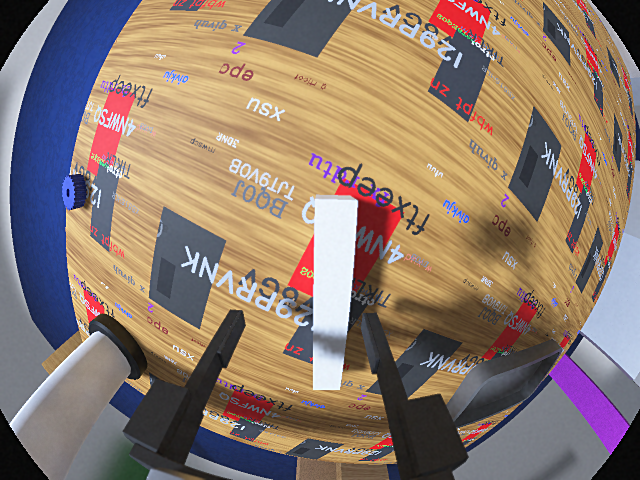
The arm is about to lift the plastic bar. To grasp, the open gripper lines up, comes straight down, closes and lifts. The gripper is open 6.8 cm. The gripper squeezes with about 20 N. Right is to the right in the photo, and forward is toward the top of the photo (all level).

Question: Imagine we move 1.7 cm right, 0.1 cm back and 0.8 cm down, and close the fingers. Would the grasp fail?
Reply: No
